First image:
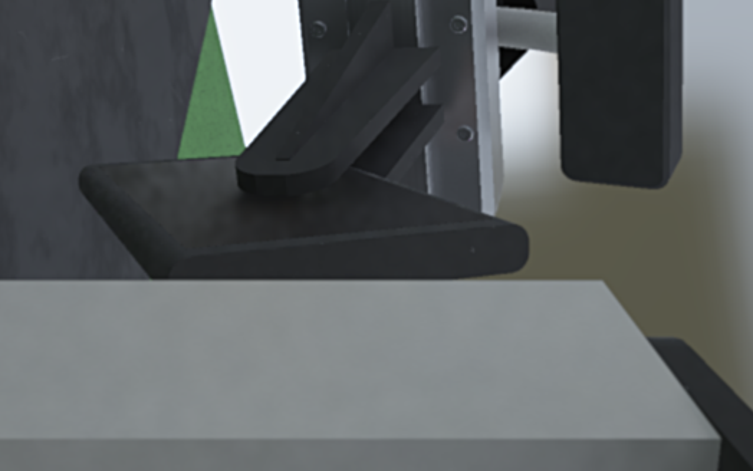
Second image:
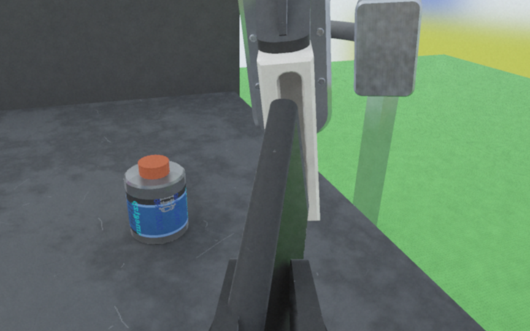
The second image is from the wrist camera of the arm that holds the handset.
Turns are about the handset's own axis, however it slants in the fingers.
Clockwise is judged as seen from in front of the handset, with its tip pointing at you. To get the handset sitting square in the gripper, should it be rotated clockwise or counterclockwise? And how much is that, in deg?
8° counterclockwise
